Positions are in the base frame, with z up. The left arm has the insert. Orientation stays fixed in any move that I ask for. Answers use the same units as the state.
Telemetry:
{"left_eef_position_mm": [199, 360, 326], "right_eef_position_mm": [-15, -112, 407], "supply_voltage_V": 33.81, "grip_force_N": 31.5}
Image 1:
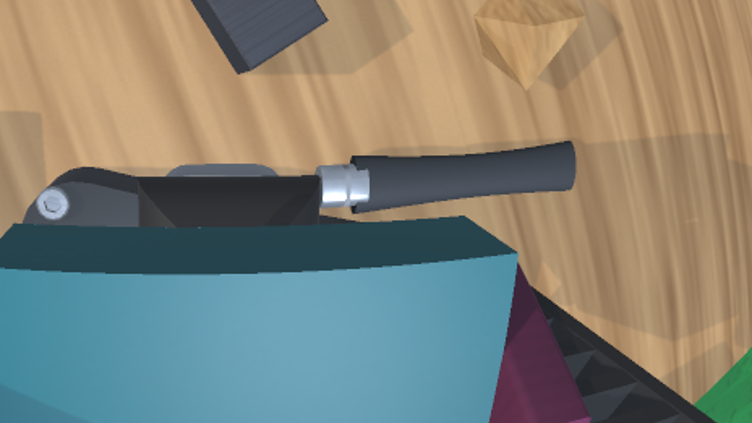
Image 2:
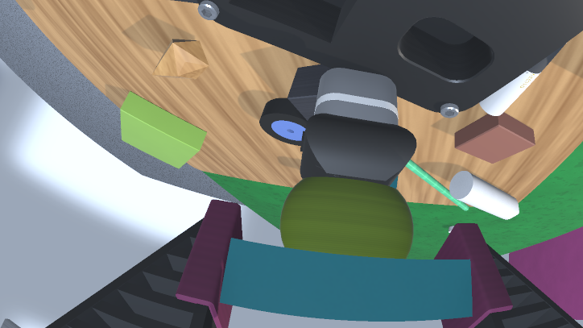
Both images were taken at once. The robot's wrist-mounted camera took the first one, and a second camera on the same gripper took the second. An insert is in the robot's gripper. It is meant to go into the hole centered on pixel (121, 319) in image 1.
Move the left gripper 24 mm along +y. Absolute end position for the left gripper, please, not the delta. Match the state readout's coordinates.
[199, 384, 326]
